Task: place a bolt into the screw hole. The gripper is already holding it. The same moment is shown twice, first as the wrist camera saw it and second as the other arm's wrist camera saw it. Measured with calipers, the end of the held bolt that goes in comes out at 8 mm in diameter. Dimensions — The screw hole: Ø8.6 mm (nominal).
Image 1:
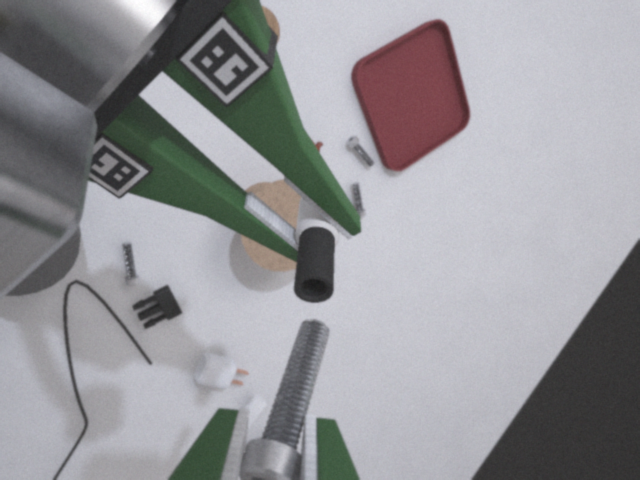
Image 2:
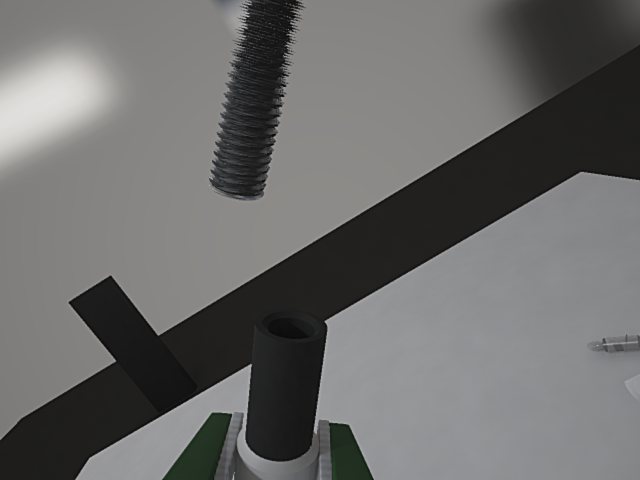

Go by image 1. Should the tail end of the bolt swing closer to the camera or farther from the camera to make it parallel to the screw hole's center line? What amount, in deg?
0 degrees
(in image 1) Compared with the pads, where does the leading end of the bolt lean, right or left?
Right
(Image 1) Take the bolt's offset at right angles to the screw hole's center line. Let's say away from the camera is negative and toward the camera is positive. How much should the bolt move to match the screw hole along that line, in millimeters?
-13.4 mm
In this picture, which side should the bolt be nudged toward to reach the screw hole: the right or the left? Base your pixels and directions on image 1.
It should be nudged toward the left.
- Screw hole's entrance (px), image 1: (313, 290)
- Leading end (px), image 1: (315, 328)
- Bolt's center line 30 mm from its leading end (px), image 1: (279, 442)
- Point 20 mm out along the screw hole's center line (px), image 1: (309, 343)
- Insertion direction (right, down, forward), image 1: [0.04, -0.67, 0.74]
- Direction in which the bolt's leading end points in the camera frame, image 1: [0.24, -0.64, 0.73]
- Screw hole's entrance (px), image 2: (291, 324)
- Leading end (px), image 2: (236, 190)
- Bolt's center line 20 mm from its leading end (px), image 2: (265, 40)
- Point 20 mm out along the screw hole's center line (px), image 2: (303, 214)
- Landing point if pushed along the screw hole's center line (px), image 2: (225, 344)
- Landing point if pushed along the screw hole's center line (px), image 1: (319, 260)
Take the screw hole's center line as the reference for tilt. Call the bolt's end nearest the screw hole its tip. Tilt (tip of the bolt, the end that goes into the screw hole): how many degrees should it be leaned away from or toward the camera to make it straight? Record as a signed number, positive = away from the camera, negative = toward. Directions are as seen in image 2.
-9°
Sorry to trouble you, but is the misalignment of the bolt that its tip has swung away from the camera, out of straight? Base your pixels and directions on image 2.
Yes
